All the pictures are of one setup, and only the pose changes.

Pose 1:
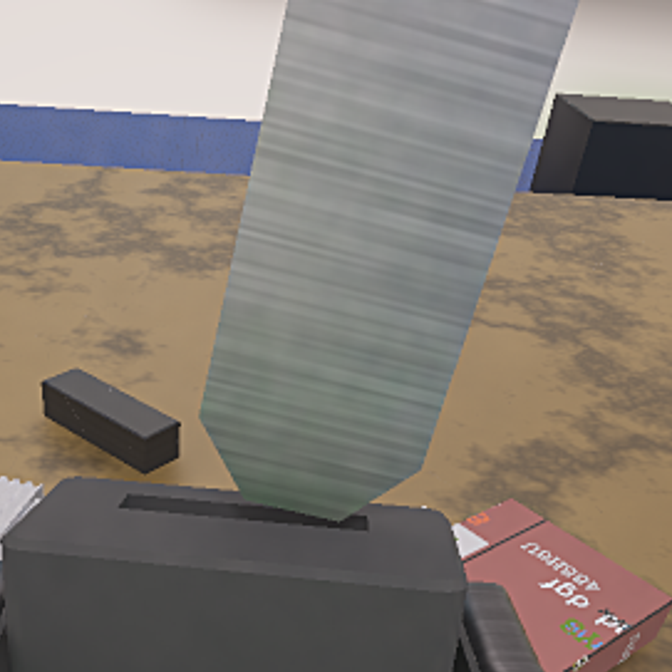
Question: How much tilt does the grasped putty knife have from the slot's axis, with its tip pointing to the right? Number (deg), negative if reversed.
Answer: -10
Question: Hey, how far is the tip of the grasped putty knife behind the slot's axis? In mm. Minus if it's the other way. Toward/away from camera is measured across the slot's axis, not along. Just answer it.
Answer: -1.2

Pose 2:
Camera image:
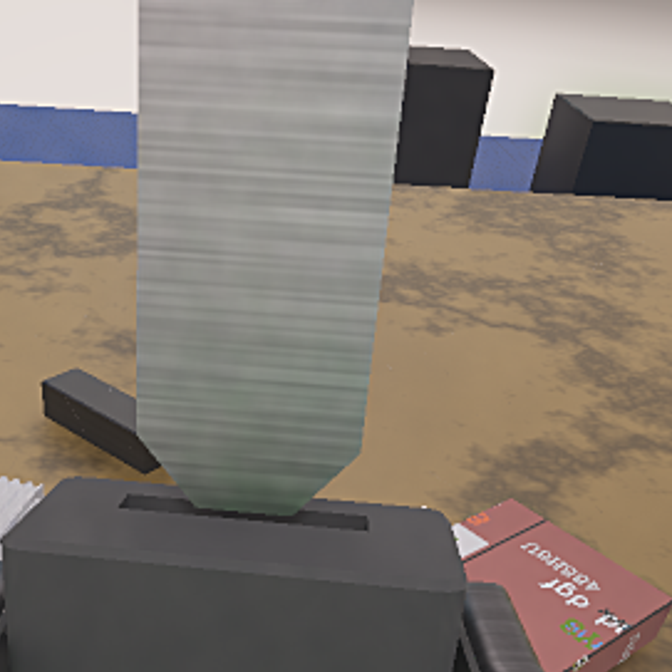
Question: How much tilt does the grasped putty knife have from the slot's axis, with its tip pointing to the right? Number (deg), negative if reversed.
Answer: 0
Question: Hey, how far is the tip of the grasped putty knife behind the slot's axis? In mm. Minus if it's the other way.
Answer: 0.0

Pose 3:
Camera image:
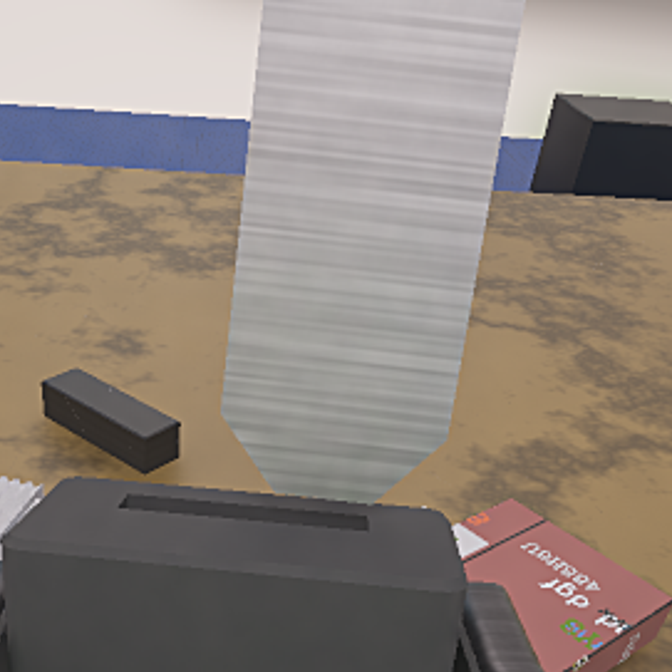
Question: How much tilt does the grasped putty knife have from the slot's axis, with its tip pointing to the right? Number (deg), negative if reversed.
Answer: -3
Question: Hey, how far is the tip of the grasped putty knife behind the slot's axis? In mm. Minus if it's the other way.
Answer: -0.5

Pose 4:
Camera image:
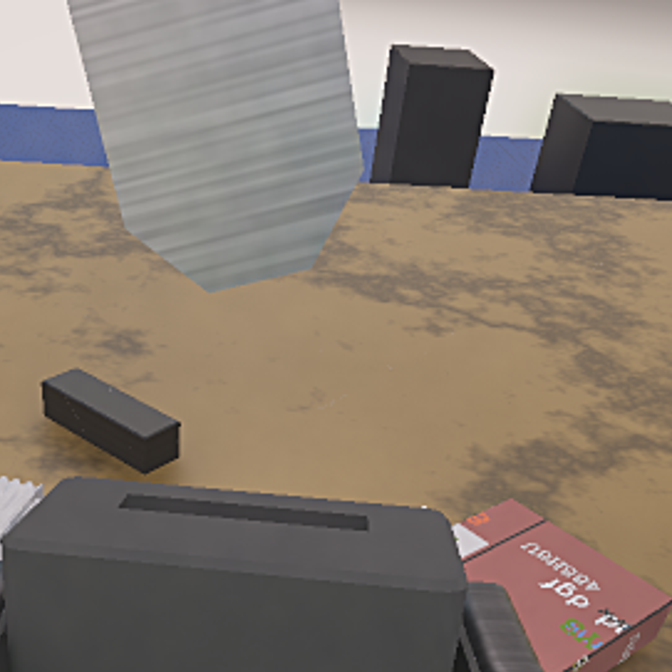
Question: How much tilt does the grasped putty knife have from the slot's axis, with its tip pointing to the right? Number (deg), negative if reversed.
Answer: 16
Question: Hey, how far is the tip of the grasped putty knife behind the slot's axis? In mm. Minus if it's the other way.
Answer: 3.4

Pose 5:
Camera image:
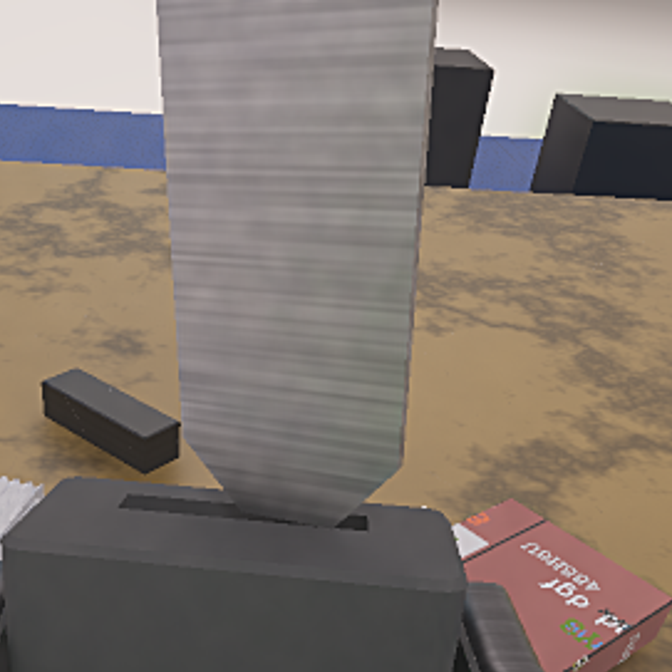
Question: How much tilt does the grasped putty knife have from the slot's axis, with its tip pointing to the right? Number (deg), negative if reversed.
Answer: 4
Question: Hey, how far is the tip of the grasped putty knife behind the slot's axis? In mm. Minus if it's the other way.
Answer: -3.1

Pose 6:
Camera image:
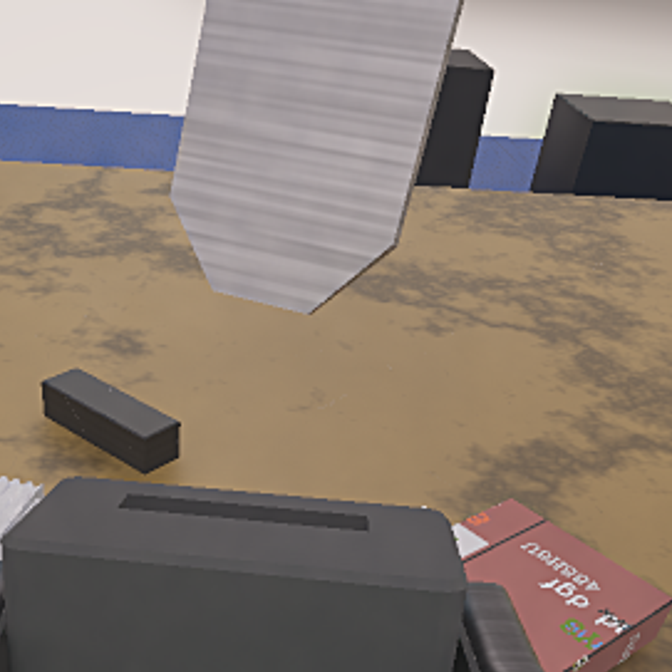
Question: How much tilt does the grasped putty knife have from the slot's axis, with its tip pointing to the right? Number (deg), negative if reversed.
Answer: -10
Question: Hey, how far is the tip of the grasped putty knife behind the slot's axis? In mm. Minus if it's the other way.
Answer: 0.5
